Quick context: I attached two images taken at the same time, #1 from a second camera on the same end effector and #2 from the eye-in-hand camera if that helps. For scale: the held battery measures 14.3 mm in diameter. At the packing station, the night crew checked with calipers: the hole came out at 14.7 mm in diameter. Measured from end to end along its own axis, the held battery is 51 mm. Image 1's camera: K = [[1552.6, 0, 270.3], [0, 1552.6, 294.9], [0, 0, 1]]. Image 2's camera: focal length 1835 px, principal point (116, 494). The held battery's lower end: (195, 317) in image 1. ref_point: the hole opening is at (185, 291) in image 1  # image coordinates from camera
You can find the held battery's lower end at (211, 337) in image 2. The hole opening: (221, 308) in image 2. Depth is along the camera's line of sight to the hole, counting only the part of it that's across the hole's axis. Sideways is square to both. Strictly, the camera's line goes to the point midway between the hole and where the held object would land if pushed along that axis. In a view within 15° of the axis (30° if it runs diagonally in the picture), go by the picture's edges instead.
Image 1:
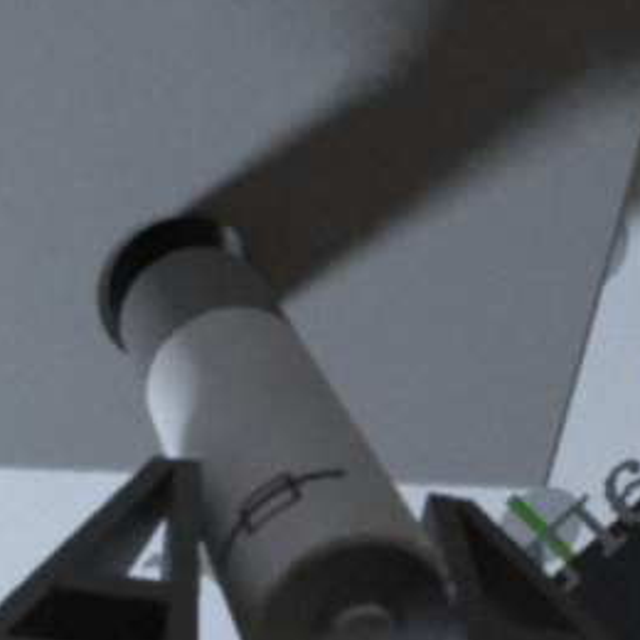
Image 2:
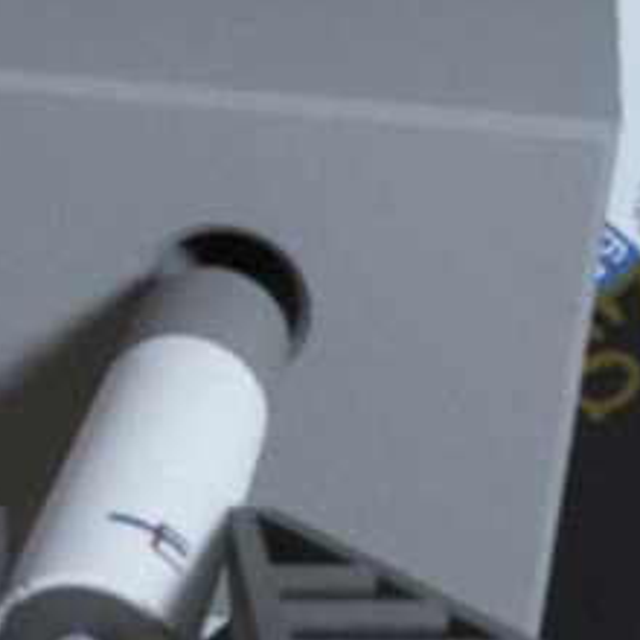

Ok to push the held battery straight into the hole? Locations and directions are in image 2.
Yes. It's lined up and straight, so push it straight in.

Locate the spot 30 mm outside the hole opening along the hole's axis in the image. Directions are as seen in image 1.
(259, 438)

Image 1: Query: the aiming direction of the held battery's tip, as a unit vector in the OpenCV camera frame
[-0.25, -0.39, 0.89]

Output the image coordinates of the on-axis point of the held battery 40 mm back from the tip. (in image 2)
(116, 581)

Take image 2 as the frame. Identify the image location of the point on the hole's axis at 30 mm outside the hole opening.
(158, 470)

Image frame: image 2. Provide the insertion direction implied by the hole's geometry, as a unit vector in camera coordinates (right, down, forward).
[0.22, -0.52, 0.83]

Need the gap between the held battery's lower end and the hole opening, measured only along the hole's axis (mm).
6.1 mm

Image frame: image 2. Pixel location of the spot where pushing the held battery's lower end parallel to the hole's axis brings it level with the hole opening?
(223, 307)

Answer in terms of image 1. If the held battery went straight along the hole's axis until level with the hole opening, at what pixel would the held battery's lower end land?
(183, 291)
